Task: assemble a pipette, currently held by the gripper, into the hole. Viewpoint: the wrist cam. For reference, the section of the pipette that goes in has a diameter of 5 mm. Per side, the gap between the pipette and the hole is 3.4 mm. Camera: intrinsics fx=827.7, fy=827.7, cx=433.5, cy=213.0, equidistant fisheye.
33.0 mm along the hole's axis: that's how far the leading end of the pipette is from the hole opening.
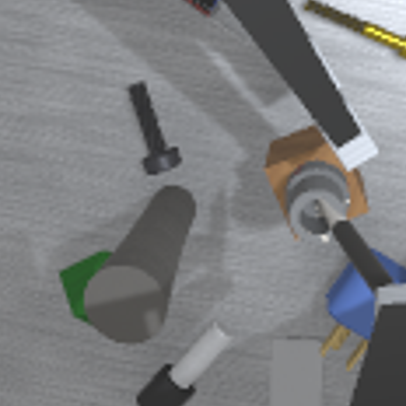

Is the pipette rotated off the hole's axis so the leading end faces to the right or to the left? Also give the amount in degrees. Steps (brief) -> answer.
Leading end at (320, 199)
30 mm back along its center line: (359, 253)
If it were straight, that would be at (321, 237)
The difference has a component of 37.6 px to the right
At about 4.17 px/mm, that's 37.6 / 4.17 = 9.0 mm
Its tail end leans asin(9.0 / 30) = 17° that way, so its leading end points to the left
Final answer: Left, 17°

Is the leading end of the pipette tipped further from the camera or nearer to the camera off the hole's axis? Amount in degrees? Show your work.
Leading end at (320, 199)
30 mm back along its center line: (359, 253)
If it were straight, that would be at (321, 237)
The difference has a component of 19.6 px further from the camera
At about 3.91 px/mm, that's 19.6 / 3.91 = 5.0 mm
Its tail end leans asin(5.0 / 30) = 10° that way, so its leading end points nearer to the camera
Final answer: Nearer, 10°

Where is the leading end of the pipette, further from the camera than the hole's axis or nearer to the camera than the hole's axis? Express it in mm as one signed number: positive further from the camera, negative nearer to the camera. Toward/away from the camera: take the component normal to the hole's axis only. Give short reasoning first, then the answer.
Leading end at (320, 199), hole at (317, 217)
Gap along the axis ≈ 33.0 mm
Pushed straight in, it lands at (320, 167)
Its miss has a component of 50.6 px nearer to the camera
Scale that way ≈ 3.07 px/mm
Offset = 50.6 / 3.07 = 16.5 mm
Final answer: -16.5

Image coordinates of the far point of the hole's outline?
(317, 235)

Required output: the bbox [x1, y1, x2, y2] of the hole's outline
[298, 199, 335, 235]

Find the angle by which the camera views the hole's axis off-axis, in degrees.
19°

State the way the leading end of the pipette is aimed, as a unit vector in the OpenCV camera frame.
[-0.42, -0.45, 0.79]

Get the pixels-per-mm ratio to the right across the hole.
3.2

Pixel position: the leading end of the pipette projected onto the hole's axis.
(317, 255)
